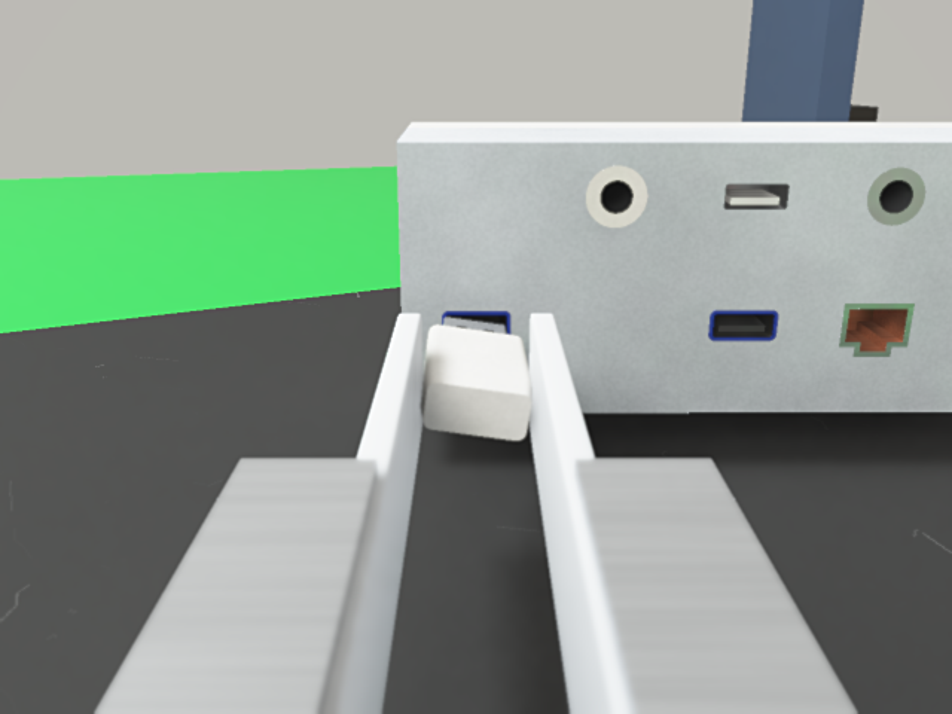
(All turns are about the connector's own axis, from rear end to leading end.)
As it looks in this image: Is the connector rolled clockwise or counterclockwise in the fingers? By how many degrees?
clockwise, 9 degrees
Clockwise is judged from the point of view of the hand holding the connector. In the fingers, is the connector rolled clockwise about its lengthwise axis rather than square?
yes
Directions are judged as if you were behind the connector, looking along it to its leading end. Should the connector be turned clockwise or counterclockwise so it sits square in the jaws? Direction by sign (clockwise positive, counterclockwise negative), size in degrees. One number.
-9
